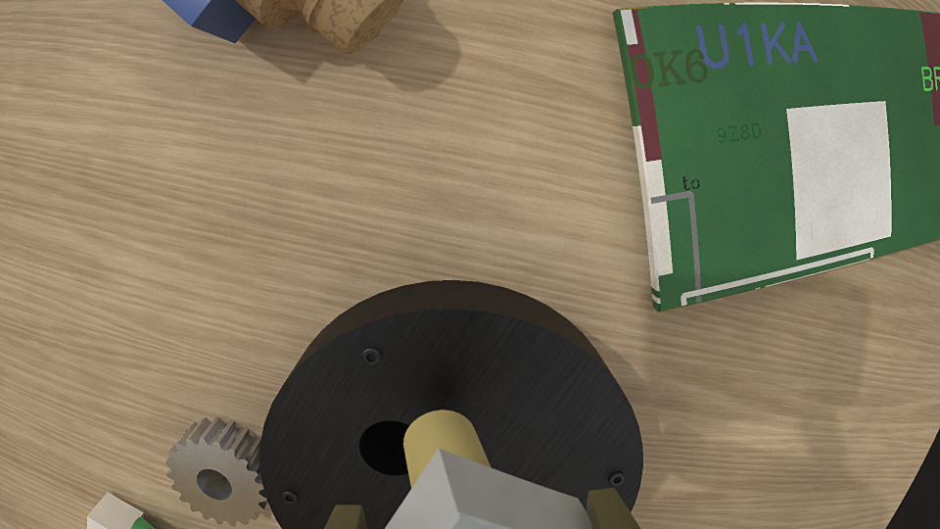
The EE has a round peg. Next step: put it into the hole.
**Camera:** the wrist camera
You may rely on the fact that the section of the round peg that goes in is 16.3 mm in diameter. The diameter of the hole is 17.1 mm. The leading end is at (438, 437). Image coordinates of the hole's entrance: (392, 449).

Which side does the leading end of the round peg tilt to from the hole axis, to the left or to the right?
Left

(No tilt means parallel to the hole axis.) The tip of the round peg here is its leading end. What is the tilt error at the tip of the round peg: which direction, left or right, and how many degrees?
Left, 10°

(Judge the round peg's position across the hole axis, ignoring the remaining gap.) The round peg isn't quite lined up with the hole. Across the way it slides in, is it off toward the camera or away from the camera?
toward

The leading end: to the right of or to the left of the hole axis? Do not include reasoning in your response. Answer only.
Right

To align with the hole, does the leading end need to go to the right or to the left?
Left

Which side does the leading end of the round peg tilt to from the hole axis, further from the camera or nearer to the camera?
Further

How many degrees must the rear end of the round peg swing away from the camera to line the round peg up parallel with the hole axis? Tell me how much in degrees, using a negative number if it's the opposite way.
2

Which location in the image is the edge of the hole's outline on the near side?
(395, 421)

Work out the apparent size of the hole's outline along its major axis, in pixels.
67 px

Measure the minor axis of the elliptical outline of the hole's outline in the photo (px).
54 px

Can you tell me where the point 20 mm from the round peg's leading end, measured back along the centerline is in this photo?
(454, 489)

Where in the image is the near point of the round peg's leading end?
(441, 413)

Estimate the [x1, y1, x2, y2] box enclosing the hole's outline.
[359, 420, 425, 475]

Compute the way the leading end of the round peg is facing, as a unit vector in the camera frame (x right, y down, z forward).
[-0.21, -0.22, 0.95]

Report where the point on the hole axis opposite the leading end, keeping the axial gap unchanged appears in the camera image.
(388, 473)

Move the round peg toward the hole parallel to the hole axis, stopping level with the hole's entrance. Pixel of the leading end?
(439, 414)
